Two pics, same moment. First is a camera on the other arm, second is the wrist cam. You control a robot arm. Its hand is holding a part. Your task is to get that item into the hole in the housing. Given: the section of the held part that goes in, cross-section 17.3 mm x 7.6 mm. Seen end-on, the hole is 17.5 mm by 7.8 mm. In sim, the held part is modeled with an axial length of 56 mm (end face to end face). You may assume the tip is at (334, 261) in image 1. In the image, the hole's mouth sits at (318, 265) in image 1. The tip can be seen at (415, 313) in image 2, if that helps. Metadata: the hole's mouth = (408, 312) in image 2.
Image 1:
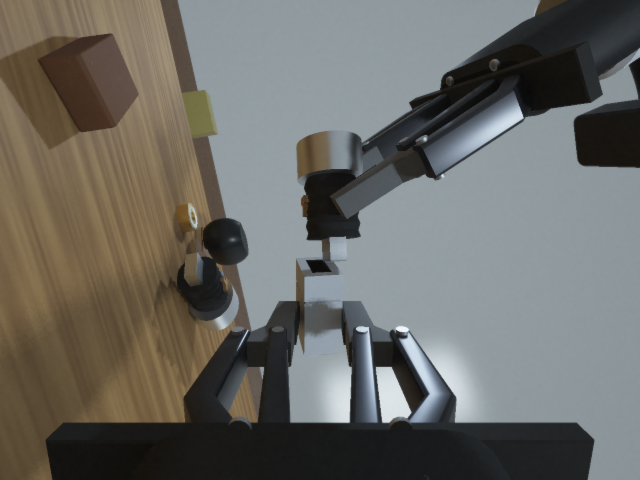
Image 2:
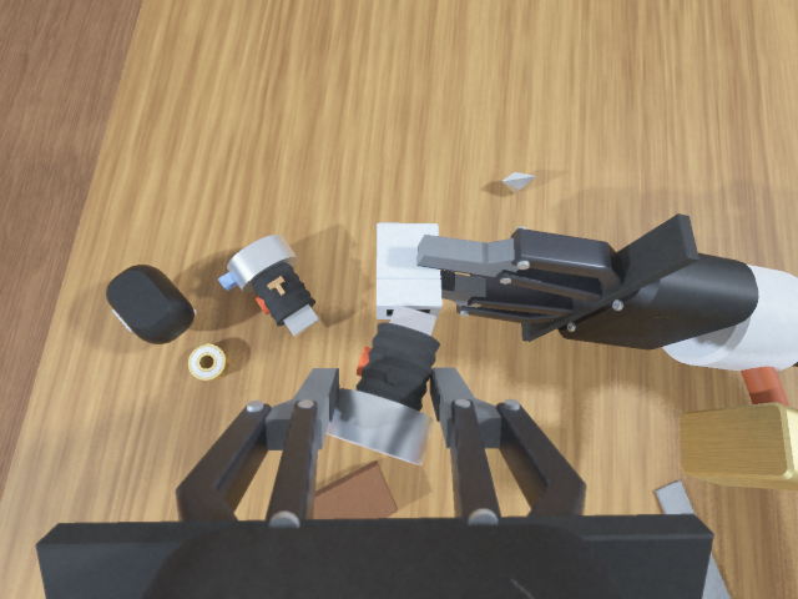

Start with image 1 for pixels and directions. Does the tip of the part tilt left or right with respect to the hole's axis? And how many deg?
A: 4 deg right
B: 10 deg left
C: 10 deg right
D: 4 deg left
A
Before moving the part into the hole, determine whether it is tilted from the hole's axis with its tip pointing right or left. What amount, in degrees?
Right, 4 deg
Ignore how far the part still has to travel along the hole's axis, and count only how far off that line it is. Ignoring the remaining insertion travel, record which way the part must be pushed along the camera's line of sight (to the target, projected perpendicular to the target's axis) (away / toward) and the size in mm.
Away, 1.0 mm
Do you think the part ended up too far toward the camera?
Yes
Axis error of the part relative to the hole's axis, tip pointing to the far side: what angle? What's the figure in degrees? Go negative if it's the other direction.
-18
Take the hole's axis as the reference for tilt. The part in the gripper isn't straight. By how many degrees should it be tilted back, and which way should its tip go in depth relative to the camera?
18°, tip away from the camera
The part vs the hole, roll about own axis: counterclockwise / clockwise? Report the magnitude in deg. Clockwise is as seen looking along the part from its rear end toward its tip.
0 deg
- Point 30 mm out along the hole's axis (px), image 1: (318, 203)
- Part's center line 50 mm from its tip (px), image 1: (329, 157)
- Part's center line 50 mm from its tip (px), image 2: (377, 433)
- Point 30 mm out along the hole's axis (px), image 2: (409, 382)
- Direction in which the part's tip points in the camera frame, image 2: [0.30, -0.88, 0.36]
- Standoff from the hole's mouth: 2.7 mm
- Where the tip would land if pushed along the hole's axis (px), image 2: (415, 307)
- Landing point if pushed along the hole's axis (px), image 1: (334, 266)
